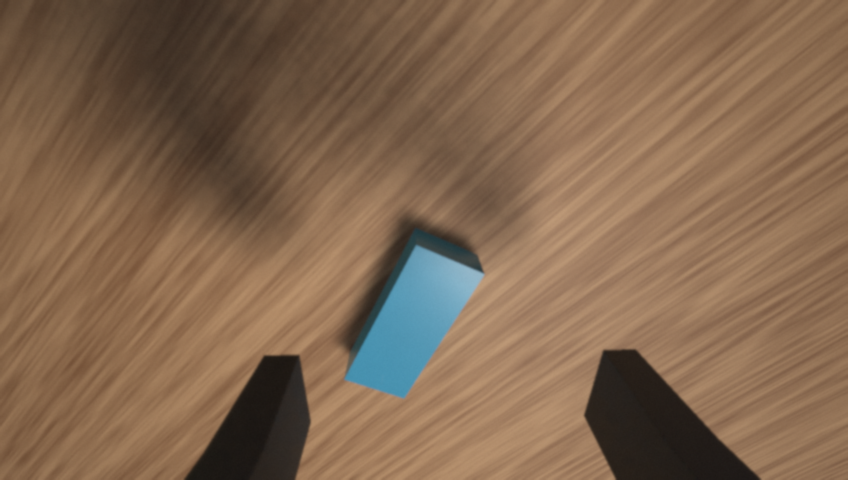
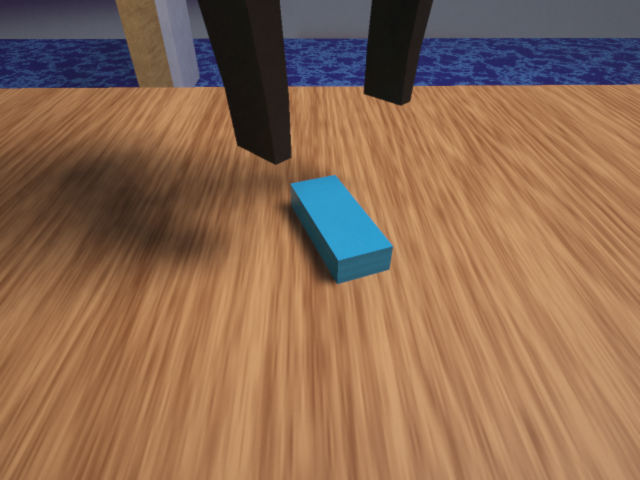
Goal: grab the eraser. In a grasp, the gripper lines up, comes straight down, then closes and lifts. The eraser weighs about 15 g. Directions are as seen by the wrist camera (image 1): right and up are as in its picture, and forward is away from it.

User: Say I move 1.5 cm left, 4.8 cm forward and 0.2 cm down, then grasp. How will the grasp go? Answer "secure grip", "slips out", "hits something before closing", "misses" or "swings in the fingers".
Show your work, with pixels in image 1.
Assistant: Open fingertips: (306, 342) and (491, 339)
Their height above the table: 0.5 cm
Way in: clear.
The fingers overlap it by 0.8 cm from their tips.
Width at the pads: 3.4 cm
Once gripped, the pads press on it head-on.
Weight: about 15 g
Center of mass: (409, 318), 1.2 cm horizontally from the middle of where it's gripped
The pads can hold that.
Answer: secure grip

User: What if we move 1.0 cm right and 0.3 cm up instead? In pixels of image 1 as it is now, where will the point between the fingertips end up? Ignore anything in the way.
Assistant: (492, 374)

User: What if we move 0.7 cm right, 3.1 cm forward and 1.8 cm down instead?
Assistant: (464, 405)
